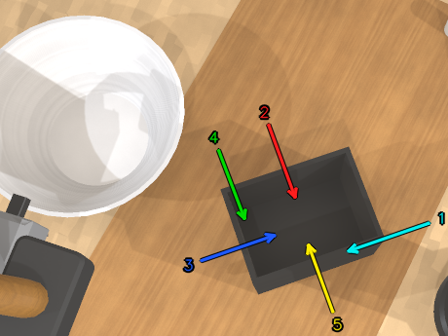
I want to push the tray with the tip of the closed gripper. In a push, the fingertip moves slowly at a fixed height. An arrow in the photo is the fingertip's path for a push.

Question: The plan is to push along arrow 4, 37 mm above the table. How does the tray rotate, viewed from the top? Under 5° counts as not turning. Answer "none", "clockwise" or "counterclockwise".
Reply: counterclockwise
